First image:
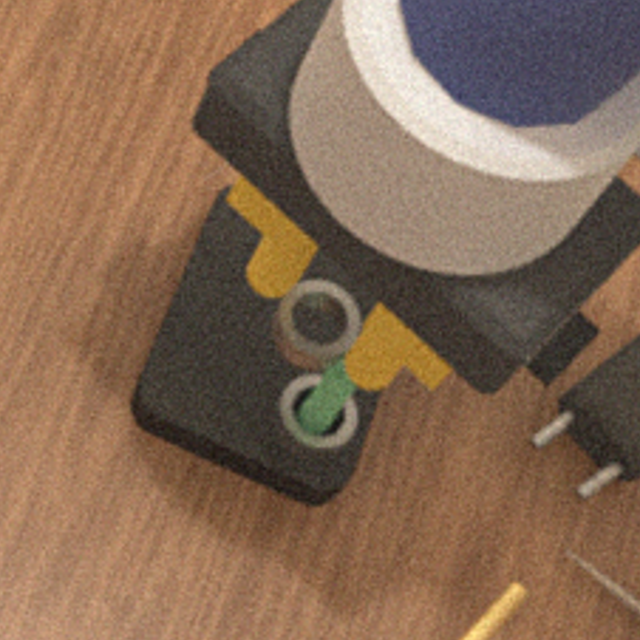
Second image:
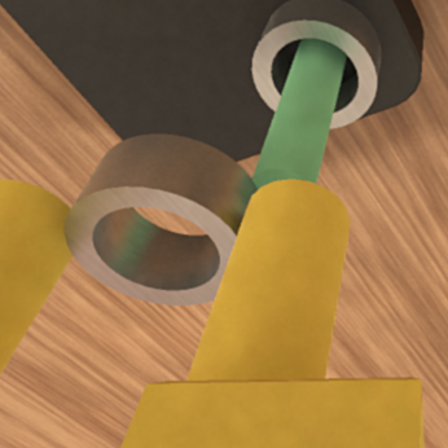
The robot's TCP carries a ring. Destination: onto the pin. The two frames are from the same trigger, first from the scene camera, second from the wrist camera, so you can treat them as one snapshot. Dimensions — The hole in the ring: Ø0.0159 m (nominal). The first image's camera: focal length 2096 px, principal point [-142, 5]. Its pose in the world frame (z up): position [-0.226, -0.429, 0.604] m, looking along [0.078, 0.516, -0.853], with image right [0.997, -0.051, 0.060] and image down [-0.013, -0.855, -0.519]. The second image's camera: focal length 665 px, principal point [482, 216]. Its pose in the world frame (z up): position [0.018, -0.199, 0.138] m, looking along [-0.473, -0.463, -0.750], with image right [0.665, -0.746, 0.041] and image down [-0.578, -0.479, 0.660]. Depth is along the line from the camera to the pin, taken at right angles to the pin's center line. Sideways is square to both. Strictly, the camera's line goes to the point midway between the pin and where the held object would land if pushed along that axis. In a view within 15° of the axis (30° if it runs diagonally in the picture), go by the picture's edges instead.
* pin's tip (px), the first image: [348, 368]
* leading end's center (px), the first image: [311, 332]
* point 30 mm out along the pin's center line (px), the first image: [377, 326]
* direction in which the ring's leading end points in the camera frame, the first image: [-0.04, 0.51, 0.86]
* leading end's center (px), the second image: [182, 196]
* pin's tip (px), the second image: [281, 193]
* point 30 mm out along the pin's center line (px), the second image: [231, 363]
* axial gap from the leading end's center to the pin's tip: 0.5 mm
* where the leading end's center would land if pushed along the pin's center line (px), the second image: [183, 193]
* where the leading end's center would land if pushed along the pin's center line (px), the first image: [310, 333]
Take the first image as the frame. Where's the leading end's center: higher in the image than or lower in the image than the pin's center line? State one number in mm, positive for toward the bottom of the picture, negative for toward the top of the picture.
-10.3
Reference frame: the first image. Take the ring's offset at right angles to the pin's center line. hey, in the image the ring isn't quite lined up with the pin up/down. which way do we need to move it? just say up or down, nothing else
down
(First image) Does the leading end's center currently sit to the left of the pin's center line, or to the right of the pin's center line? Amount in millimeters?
9.6 mm left
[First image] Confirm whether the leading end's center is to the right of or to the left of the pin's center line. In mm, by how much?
9.6 mm left
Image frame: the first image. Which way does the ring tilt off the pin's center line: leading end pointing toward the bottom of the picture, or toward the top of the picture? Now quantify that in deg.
1° up
